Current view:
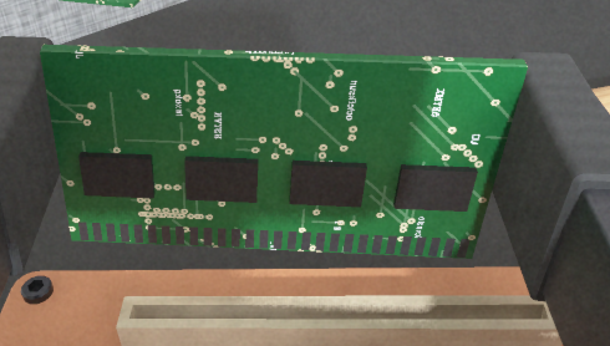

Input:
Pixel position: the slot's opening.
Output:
[329, 311]

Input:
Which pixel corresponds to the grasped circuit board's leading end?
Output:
[268, 246]

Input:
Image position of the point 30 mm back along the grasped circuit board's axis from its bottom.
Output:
[278, 70]

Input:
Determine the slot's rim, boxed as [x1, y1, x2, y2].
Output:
[129, 304, 548, 319]

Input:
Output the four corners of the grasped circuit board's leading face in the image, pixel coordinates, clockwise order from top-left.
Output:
[80, 234], [463, 251], [465, 259], [77, 241]

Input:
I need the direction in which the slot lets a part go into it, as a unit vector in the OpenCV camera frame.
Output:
[0.12, 0.81, 0.57]

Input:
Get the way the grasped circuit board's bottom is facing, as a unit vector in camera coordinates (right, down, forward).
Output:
[0.00, 0.81, 0.59]

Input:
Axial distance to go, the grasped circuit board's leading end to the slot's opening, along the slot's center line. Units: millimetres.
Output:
7.5 mm

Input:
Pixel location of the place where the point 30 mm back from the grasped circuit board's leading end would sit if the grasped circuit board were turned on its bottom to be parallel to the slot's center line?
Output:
[249, 69]

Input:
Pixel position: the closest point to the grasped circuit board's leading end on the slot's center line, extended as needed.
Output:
[328, 275]

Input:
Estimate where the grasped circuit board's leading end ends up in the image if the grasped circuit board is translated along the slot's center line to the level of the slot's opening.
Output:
[272, 282]

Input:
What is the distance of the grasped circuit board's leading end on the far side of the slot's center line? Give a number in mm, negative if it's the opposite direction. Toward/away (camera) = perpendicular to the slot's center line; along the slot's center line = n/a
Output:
6.3

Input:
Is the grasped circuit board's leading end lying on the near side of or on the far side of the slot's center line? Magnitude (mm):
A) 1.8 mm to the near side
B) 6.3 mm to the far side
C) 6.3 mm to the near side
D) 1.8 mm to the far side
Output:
B

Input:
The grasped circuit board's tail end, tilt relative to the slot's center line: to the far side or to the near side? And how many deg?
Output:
near side, 1°

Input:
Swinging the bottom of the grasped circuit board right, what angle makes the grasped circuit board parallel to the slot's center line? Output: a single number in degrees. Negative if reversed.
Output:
7

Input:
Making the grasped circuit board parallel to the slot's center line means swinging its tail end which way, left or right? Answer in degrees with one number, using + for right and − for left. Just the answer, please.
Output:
-7

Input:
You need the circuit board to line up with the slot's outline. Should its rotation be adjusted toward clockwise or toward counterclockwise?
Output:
It should be adjusted toward clockwise.

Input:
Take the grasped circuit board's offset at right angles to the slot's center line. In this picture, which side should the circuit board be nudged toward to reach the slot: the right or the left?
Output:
It should be nudged toward the right.

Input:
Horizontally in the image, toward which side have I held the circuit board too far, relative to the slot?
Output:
The left.
